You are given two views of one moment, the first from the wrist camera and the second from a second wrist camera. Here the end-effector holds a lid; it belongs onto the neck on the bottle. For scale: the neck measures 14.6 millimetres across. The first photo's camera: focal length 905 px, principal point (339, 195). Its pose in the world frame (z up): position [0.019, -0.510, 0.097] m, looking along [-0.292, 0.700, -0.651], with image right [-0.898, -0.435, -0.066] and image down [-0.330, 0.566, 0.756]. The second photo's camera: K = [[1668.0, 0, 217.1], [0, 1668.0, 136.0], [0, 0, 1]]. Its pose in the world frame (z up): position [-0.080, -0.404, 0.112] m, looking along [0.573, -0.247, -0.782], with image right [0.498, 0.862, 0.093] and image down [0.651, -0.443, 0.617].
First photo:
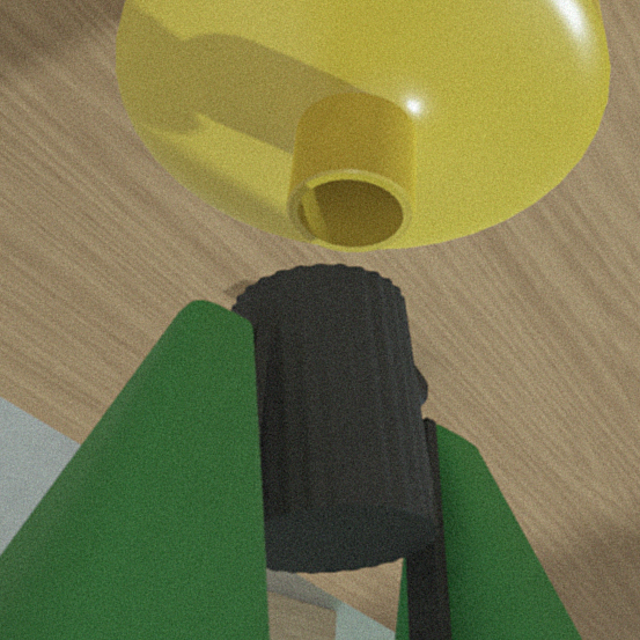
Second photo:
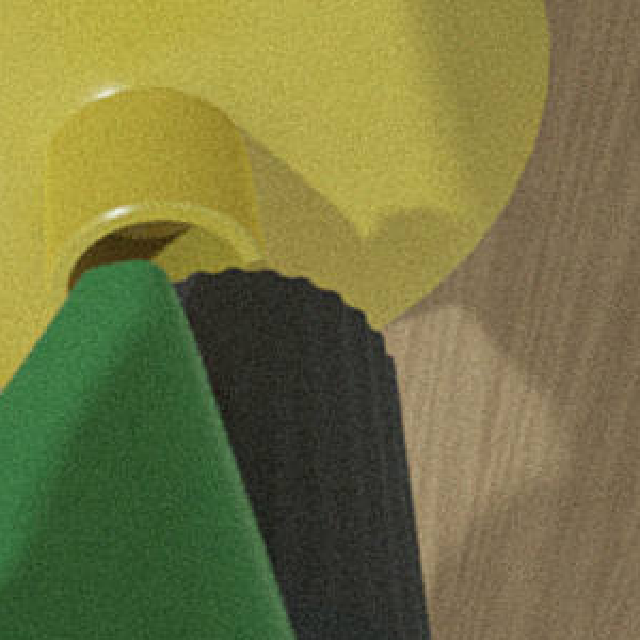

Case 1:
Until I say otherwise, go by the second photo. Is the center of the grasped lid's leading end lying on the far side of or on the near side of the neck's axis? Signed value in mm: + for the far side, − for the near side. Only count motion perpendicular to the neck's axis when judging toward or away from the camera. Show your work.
The second photo: leading end at (240, 394), neck at (158, 289)
The first photo: leading end at (318, 312), neck at (350, 214)
Let g be the gap along the axis, d the offset away from the second photo's camera, and s the offset to the right in the second photo
s ≈ 4.4 mm
In the second photo it looks 6.7 mm out along the axis: 0.69 g + 0.72 d - 0.02 s = 6.7
In the first photo it looks 10.8 mm out along the axis: 0.77 g - 0.48 d + 0.41 s = 10.8
Solving: g = 11.0 mm, d = -1.1 mm
Answer: -1.1

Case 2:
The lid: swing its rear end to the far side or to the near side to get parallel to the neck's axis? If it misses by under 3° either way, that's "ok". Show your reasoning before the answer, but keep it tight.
Leading end at (240, 394)
10 mm back along its center line: (241, 514)
If it were straight, that would be at (259, 527)
The difference has a component of 14.0 px to the near side
At about 11.58 px/mm, that's 14.0 / 11.58 = 1.2 mm
Its rear end leans asin(1.2 / 10) = 7° that way, so its leading end points to the far side
Answer: Far side

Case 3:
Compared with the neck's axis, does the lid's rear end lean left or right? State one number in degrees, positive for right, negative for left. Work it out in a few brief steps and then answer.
Leading end at (240, 394)
10 mm back along its center line: (241, 514)
If it were straight, that would be at (259, 527)
The difference has a component of 16.5 px left
At about 18.16 px/mm, that's 16.5 / 18.16 = 0.9 mm
Its rear end leans asin(0.9 / 10) = 5° that way, so its leading end points right
Answer: -5
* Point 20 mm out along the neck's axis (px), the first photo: (338, 371)
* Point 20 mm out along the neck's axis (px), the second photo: (181, 534)
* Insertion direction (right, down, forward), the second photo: [-0.09, -0.62, 0.78]
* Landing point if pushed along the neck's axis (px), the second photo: (223, 269)
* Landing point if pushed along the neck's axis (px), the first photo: (326, 232)
